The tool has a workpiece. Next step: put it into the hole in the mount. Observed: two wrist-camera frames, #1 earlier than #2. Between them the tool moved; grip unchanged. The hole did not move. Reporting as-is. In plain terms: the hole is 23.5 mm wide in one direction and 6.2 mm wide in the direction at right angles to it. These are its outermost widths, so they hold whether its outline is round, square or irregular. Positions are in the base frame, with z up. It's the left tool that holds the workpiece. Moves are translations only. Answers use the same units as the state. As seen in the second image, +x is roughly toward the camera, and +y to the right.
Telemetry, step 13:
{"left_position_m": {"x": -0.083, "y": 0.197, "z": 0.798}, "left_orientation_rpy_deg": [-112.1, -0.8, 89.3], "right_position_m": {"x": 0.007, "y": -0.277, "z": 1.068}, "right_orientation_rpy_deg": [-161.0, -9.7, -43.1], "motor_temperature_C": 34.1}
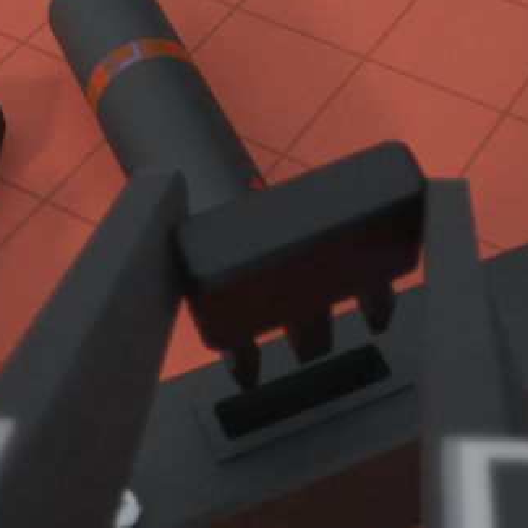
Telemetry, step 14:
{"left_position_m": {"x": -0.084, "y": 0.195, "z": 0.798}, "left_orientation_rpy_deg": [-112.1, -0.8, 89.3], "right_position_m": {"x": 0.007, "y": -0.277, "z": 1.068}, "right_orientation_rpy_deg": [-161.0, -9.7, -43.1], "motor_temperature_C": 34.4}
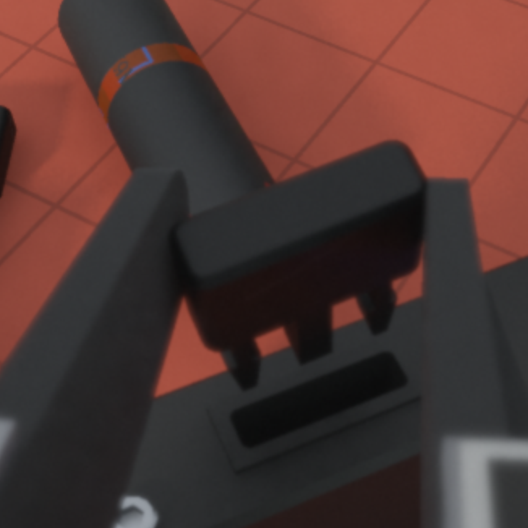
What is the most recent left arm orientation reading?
[-112.1, -0.8, 89.3]
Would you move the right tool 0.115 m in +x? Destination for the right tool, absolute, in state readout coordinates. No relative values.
{"x": 0.122, "y": -0.277, "z": 1.068}
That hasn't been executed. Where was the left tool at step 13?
{"x": -0.083, "y": 0.197, "z": 0.798}
